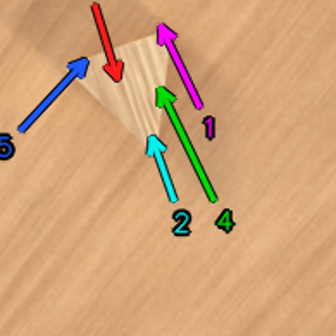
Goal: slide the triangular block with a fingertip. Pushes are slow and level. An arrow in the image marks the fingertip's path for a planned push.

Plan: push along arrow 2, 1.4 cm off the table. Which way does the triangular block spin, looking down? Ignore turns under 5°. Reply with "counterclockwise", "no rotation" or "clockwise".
no rotation
